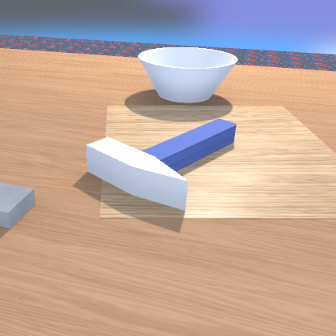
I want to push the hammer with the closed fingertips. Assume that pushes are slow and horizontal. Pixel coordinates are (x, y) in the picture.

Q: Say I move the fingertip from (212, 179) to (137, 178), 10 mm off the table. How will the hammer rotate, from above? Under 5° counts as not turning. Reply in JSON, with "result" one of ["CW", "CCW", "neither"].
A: {"result": "CW"}
